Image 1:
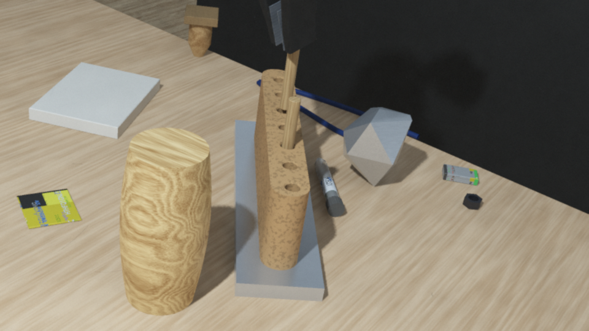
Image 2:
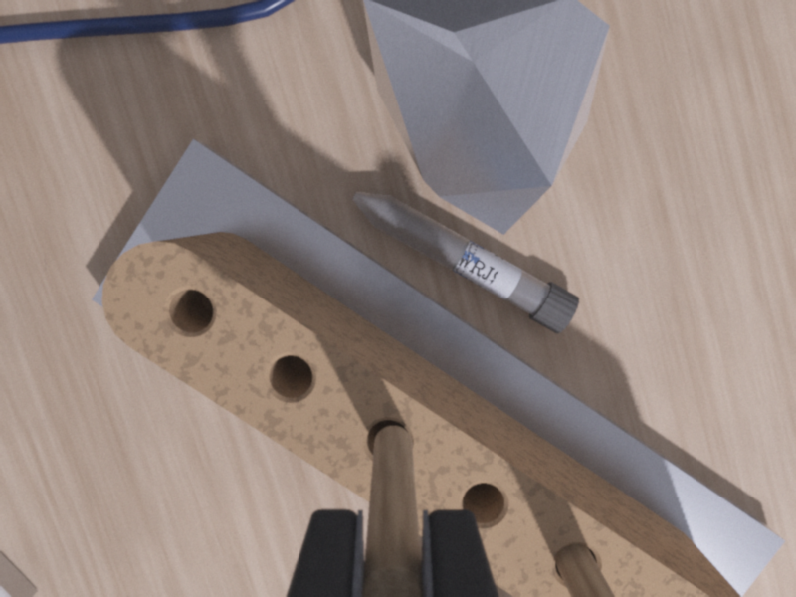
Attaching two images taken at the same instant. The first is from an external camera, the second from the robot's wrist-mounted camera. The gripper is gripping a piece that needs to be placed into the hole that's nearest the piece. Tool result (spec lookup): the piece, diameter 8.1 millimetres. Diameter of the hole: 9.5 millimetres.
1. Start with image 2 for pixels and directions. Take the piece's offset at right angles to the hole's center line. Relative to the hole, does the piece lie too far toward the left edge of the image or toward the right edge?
It lies too far toward the right edge.
